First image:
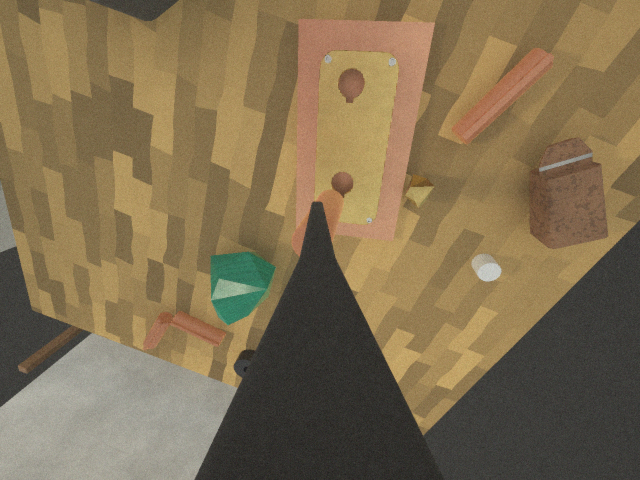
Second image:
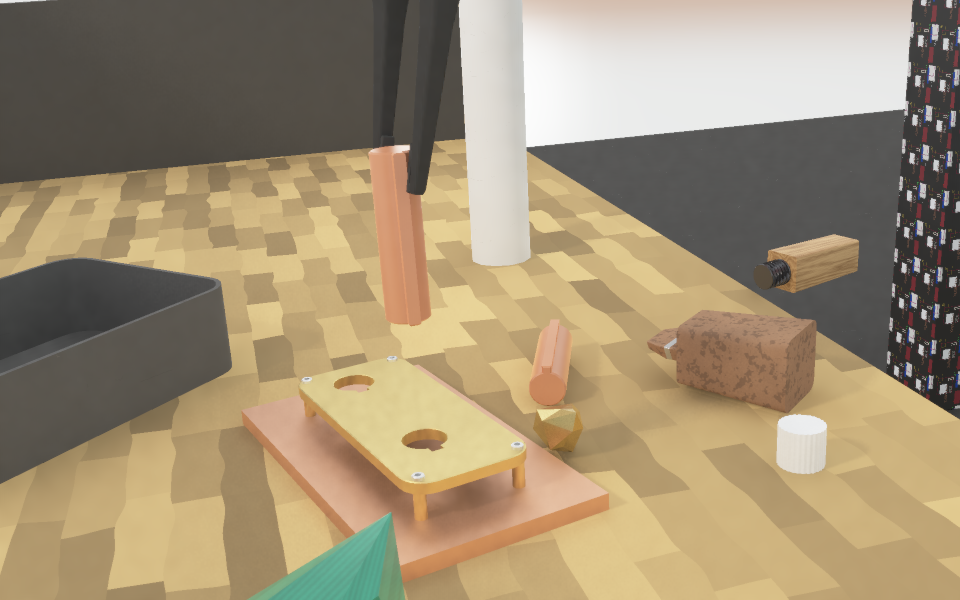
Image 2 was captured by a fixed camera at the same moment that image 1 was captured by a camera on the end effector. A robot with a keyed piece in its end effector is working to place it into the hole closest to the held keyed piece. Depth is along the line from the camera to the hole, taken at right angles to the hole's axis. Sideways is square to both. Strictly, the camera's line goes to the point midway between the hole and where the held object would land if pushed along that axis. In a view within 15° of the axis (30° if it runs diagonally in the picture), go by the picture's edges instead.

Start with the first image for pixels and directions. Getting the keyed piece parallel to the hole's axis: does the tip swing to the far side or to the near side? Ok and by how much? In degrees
near side, 2 degrees
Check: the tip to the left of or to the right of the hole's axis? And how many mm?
left, 2.5 mm
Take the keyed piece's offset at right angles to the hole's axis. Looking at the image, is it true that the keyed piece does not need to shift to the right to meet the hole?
No
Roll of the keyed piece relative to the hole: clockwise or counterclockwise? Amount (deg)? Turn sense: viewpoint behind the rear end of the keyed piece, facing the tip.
clockwise, 13 degrees
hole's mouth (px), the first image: (342, 183)
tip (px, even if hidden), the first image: (330, 202)
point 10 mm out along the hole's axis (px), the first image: (340, 186)
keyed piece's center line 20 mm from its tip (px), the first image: (325, 212)
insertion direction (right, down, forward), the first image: [0.16, -0.44, 0.88]
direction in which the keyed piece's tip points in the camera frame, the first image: [0.16, -0.40, 0.90]
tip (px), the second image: (408, 317)
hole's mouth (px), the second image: (424, 438)
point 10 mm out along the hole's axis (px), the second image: (422, 415)
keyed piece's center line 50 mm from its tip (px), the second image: (396, 188)
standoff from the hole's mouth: 51.1 mm
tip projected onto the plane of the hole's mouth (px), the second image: (418, 439)
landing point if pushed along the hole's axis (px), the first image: (339, 182)
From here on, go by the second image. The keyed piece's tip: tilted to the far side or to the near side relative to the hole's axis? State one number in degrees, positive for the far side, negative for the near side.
-2
